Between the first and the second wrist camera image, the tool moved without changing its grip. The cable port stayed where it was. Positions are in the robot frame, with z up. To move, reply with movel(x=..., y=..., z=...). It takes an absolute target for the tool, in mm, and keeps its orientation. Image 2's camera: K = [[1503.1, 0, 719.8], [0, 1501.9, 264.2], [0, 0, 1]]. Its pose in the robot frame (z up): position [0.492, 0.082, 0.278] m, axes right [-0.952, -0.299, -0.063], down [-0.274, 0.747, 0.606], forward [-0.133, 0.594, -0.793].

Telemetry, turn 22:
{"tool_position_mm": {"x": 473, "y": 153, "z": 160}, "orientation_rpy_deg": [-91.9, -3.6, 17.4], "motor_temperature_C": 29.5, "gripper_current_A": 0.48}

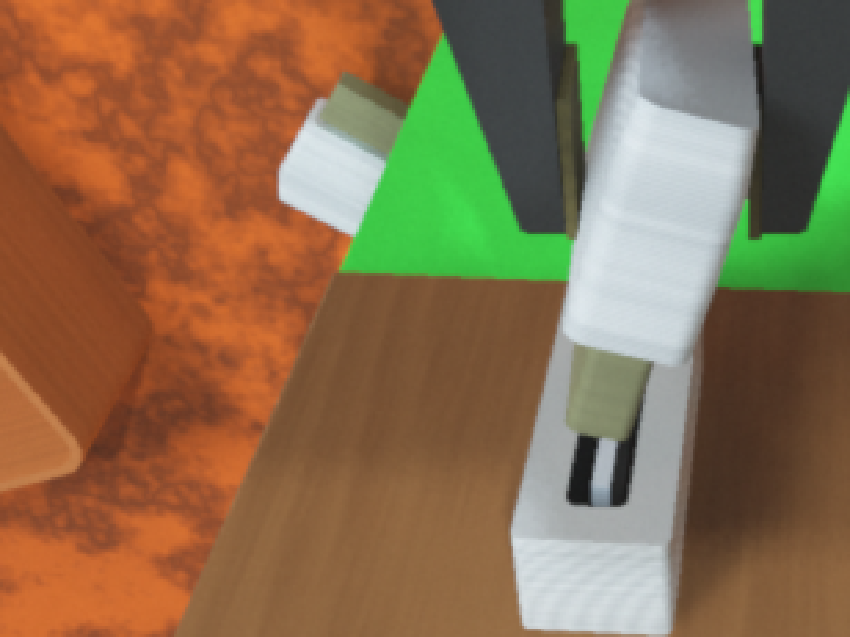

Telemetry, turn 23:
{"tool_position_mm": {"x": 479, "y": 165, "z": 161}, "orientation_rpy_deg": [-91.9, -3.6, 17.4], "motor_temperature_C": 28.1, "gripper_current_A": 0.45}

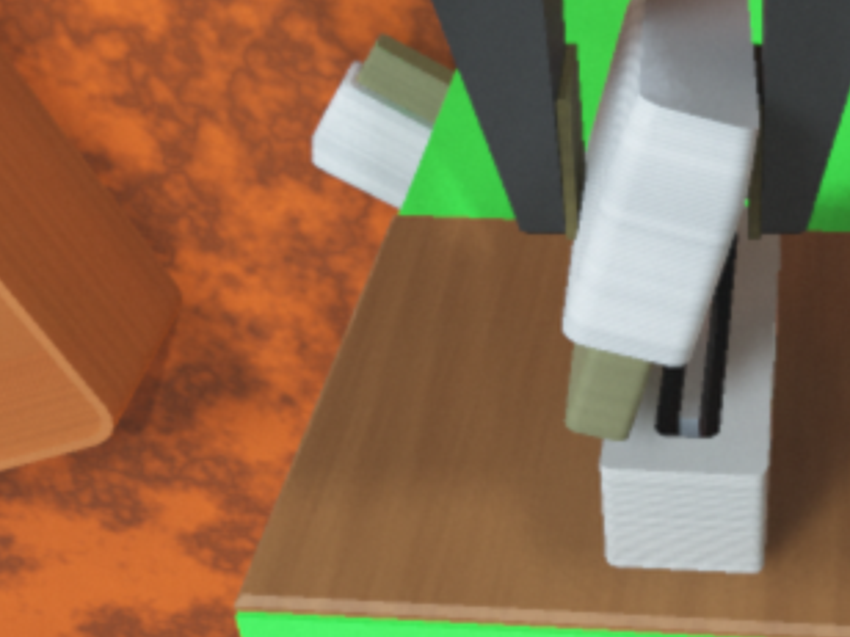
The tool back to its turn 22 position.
movel(x=473, y=153, z=160)
